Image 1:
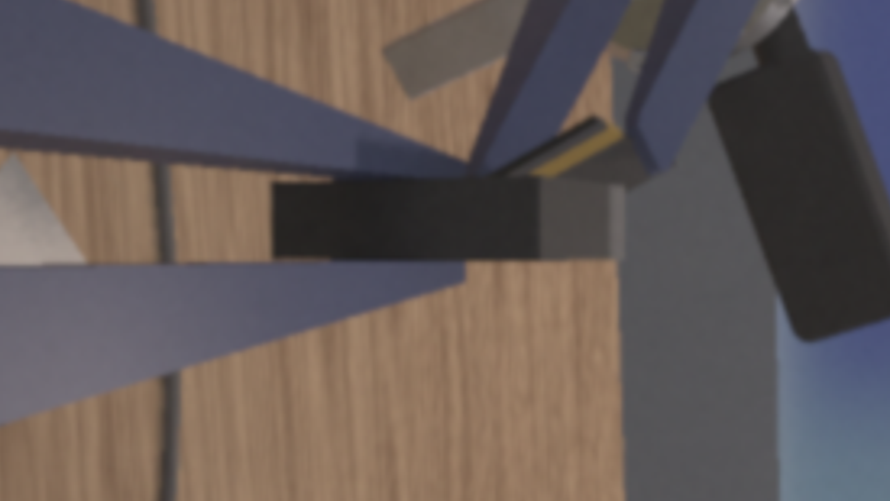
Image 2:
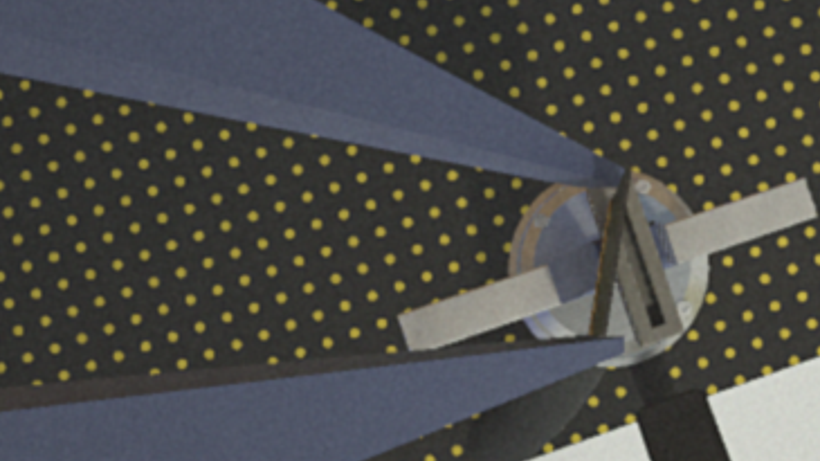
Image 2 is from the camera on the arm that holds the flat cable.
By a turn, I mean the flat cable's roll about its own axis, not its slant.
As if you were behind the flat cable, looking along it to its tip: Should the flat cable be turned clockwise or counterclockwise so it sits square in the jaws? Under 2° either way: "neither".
counterclockwise
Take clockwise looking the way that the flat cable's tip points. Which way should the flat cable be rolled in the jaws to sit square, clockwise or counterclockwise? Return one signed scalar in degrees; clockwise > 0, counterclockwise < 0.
-8
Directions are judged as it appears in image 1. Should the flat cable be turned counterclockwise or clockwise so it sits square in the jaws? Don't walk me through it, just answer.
clockwise
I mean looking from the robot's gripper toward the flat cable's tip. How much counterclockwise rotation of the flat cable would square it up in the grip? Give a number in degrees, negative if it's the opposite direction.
8
